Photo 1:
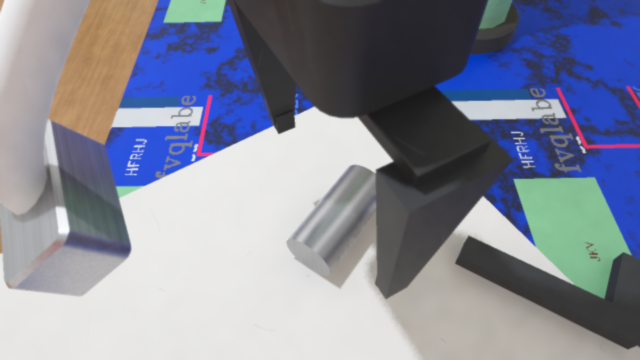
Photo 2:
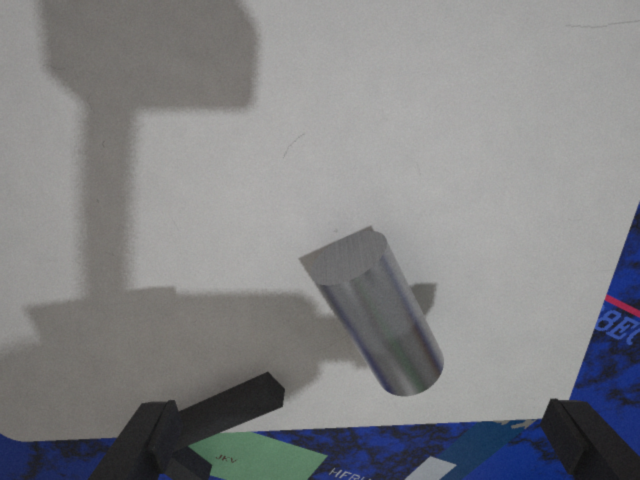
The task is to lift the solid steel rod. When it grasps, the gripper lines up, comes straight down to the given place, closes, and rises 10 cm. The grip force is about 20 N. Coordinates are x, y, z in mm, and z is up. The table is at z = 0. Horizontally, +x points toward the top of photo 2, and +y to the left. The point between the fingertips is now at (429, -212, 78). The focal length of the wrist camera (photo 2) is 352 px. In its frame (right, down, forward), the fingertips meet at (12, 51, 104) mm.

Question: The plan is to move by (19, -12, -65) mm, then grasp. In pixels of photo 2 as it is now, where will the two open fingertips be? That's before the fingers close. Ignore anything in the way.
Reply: (253, 249) and (502, 245)

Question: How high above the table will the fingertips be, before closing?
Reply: 13 mm

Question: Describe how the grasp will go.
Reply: It slips out as the fingers close.

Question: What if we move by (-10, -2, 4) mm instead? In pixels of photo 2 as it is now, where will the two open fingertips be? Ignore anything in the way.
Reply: (188, 445) and (547, 445)

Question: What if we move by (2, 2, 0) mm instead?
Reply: (171, 408) and (538, 406)

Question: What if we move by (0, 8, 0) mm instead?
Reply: (154, 411) and (516, 410)

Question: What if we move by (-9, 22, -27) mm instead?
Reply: (154, 361) and (437, 359)

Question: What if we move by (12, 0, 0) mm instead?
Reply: (172, 384) and (556, 382)
